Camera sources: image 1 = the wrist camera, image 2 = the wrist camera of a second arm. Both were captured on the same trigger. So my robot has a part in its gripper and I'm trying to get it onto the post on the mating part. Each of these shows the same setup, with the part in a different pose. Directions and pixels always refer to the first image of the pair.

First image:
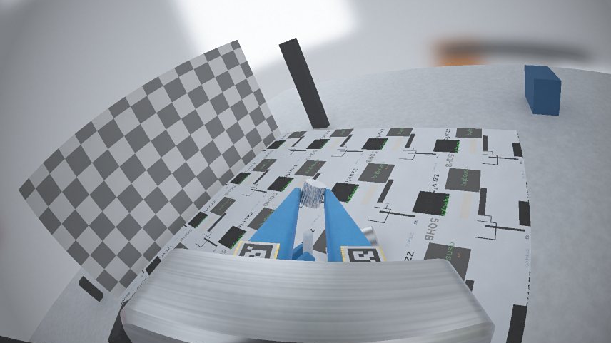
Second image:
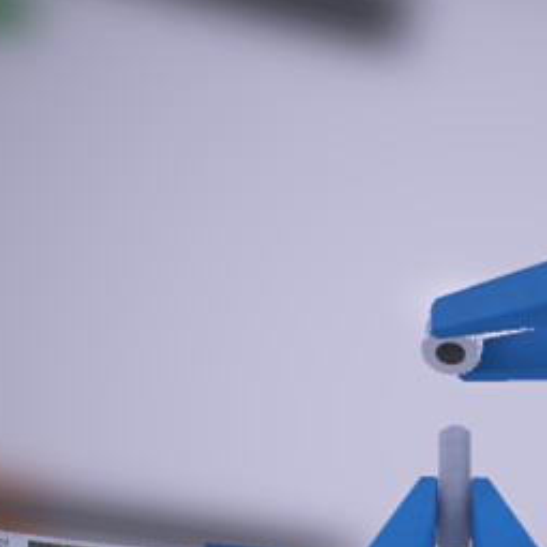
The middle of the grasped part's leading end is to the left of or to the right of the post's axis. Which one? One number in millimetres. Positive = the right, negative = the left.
0.0

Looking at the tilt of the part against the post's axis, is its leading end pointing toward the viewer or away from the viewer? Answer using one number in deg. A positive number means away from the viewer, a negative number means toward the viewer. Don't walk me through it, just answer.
+1
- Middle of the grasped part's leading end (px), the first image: [309, 203]
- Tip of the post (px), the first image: [308, 232]
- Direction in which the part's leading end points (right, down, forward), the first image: [-0.32, 0.91, 0.28]

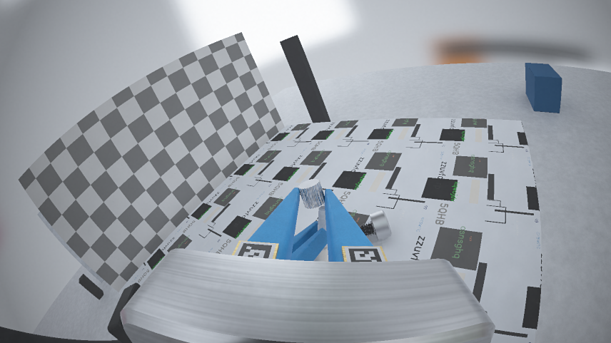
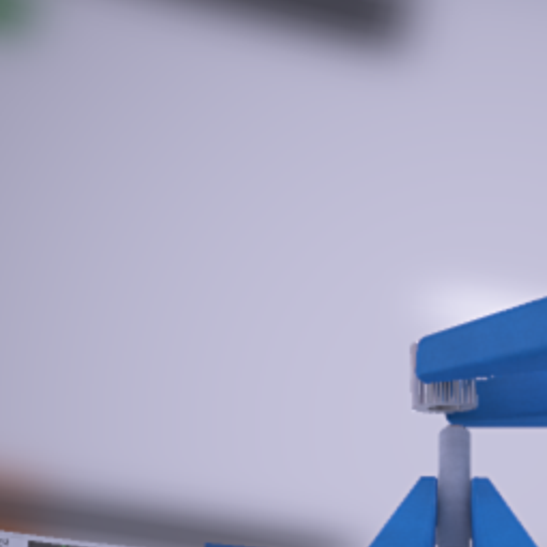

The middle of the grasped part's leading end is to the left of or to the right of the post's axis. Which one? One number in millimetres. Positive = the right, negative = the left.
-7.1

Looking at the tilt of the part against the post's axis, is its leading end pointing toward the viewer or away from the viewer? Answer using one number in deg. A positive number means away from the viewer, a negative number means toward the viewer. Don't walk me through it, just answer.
+4
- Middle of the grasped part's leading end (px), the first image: [315, 203]
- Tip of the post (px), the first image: [324, 207]
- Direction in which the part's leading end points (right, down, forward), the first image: [0.29, 0.90, 0.33]
